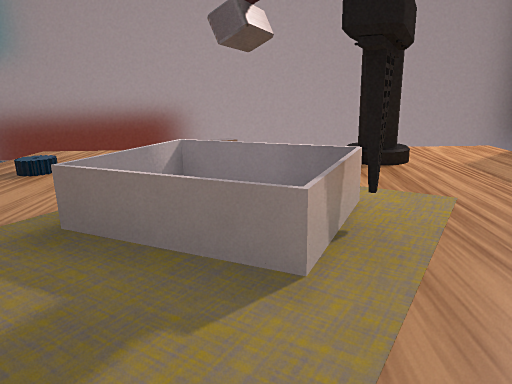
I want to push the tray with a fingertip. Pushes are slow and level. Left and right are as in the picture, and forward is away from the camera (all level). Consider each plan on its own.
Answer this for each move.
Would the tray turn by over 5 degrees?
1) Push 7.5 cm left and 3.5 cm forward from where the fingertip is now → Yes
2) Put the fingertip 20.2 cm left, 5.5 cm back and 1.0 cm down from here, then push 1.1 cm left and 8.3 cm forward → Yes
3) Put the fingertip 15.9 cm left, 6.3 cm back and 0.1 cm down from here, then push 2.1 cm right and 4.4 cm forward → No
